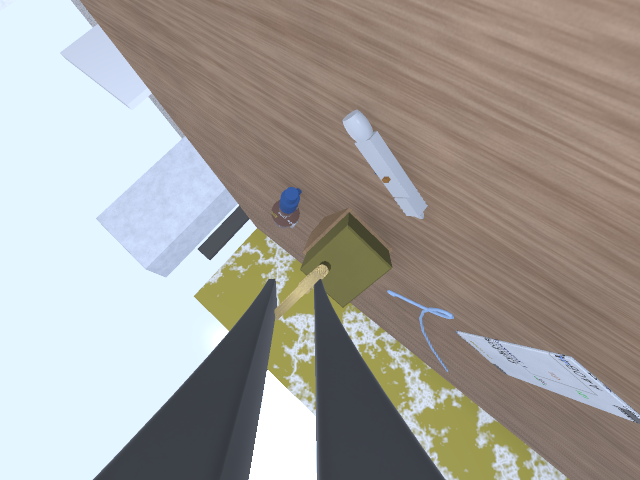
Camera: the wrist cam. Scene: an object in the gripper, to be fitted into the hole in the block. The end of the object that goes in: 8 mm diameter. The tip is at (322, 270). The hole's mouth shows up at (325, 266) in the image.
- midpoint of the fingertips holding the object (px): (295, 292)
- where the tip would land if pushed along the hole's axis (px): (324, 264)

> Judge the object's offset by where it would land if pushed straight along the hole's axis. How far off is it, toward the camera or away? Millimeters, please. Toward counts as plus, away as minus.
+1 mm

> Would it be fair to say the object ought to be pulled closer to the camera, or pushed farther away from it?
pushed

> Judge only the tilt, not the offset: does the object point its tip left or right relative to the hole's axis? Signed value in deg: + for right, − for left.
14

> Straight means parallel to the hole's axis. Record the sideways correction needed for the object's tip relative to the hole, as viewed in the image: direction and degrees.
Left, 14°
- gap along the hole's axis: 8 mm
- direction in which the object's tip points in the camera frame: [0.34, -0.22, 0.91]

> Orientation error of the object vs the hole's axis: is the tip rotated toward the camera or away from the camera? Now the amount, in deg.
away, 5°

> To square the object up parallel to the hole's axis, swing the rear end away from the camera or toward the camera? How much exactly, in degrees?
away, 5°
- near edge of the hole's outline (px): (326, 261)
